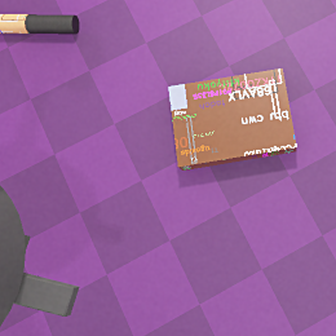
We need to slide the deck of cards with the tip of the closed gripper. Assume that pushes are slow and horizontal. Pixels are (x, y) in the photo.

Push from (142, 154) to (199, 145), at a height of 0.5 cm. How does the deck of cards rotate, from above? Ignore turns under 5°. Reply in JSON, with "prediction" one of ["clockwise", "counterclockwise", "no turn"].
{"prediction": "counterclockwise"}
